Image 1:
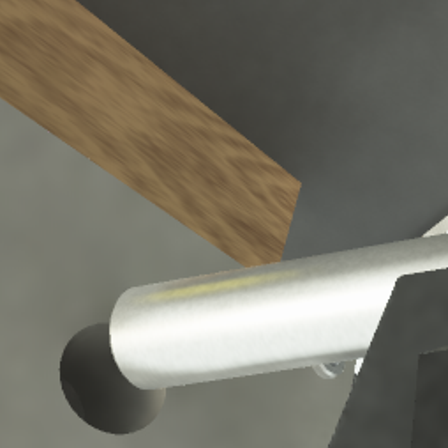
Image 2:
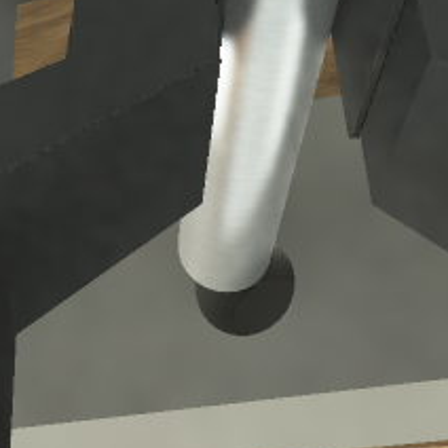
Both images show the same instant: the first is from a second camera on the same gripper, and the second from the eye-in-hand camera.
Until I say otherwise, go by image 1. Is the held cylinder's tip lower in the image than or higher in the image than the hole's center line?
Higher

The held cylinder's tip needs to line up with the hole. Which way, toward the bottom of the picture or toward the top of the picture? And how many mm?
2 mm down

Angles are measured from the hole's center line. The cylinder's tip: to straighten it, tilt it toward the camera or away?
Away, by 15°.

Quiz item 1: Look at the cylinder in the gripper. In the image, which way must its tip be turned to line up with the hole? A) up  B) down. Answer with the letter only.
B

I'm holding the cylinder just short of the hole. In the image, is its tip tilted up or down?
Up

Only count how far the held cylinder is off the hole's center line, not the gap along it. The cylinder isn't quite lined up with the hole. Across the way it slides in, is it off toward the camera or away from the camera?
away
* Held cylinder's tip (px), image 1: (138, 338)
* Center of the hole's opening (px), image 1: (115, 377)
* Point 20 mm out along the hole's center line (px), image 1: (246, 314)
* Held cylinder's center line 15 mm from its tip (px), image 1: (274, 317)
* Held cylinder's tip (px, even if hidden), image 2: (223, 250)
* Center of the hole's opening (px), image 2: (244, 283)
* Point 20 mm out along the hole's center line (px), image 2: (189, 215)
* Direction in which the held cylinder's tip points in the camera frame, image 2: [0.00, 0.64, 0.77]
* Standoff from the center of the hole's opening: 4 mm
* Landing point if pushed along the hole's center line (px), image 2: (233, 262)
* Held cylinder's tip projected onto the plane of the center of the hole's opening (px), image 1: (115, 350)

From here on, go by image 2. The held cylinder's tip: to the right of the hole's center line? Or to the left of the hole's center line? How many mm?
1 mm left

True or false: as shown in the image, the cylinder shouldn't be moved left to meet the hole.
True
